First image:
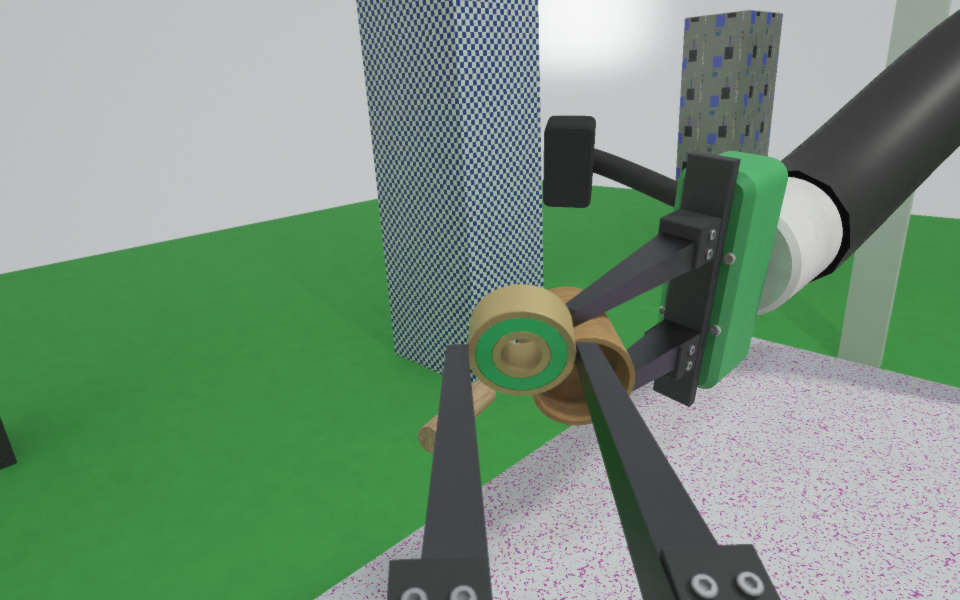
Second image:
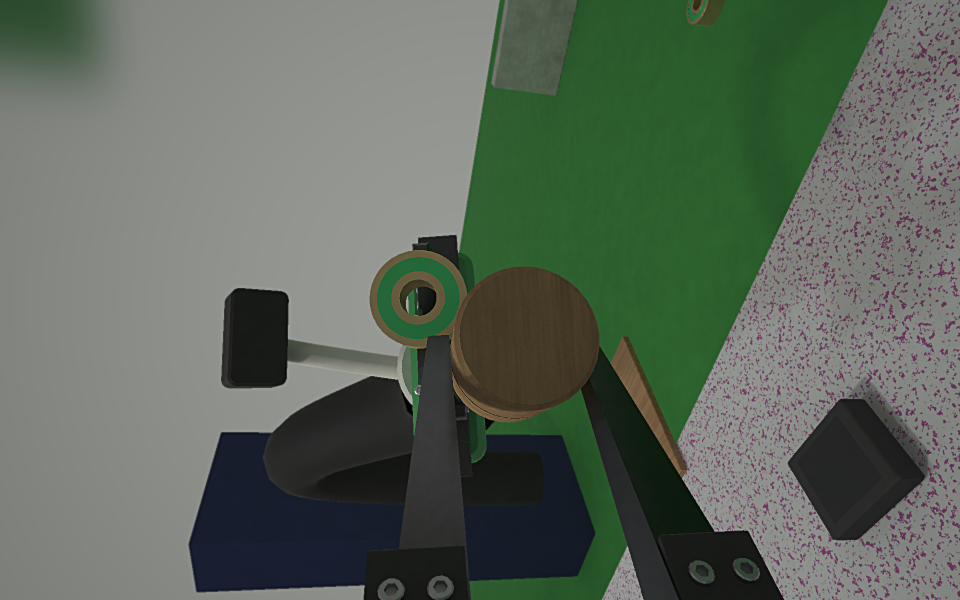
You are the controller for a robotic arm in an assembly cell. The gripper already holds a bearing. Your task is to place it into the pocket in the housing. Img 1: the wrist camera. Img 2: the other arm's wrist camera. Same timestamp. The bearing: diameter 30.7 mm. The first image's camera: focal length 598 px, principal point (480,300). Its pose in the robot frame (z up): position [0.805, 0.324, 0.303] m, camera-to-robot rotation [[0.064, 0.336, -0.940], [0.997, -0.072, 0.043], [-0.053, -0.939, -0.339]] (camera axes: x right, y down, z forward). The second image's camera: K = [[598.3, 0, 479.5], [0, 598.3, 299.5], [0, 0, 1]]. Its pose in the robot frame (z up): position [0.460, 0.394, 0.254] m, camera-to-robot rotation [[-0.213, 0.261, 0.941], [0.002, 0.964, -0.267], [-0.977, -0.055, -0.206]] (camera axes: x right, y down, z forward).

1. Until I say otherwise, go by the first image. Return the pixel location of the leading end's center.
(520,327)
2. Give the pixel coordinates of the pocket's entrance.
(583,383)
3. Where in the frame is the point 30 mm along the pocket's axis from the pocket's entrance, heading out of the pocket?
(606,443)
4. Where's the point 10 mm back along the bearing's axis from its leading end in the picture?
(521,348)
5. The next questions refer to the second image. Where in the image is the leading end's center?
(418,297)
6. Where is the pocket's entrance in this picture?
(506,362)
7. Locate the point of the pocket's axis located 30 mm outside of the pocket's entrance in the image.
(495,377)
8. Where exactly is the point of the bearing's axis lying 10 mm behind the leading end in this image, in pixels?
(421,302)
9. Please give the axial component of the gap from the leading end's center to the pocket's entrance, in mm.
7
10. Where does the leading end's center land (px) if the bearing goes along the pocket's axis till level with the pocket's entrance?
(417,291)
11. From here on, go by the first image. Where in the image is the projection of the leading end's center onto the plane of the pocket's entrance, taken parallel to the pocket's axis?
(517,317)
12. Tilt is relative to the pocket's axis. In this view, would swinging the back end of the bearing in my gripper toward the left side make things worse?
Yes
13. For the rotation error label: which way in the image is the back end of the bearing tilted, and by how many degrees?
Left, 8°
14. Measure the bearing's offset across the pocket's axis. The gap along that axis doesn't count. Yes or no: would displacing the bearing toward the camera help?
No
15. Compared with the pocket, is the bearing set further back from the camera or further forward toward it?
Further forward
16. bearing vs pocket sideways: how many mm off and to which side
13 mm, left
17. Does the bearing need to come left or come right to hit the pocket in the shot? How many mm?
Right, 13 mm
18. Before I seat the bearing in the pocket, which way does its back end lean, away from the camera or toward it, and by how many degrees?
Away from the camera, by 4 degrees.
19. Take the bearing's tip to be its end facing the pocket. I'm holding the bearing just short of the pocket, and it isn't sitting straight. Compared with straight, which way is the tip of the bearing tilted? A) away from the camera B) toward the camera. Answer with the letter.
B
